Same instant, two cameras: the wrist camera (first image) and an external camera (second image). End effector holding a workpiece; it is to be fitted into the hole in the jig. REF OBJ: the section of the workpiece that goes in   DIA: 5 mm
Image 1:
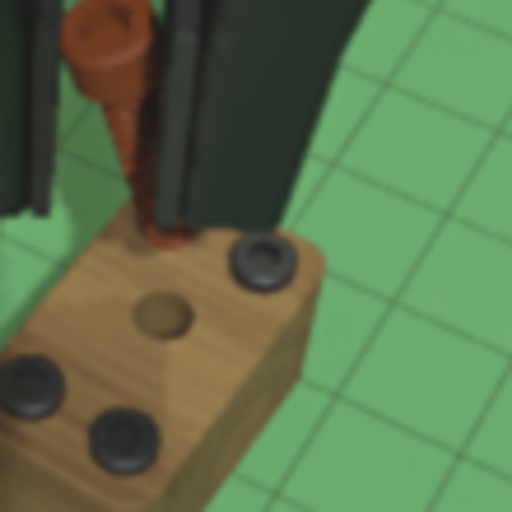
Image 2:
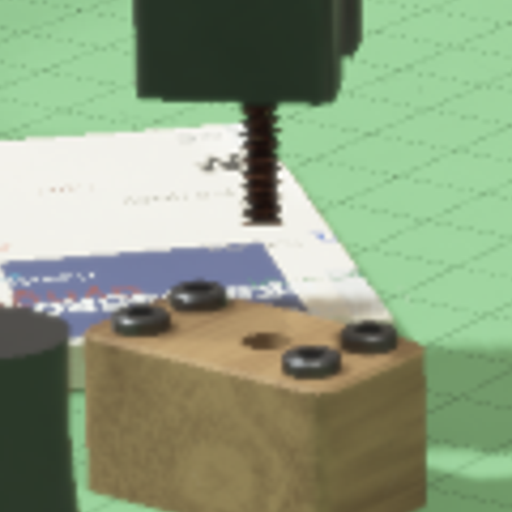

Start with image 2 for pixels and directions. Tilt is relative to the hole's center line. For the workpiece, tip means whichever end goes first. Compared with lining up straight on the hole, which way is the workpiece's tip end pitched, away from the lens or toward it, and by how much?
Toward the lens, 14.9°
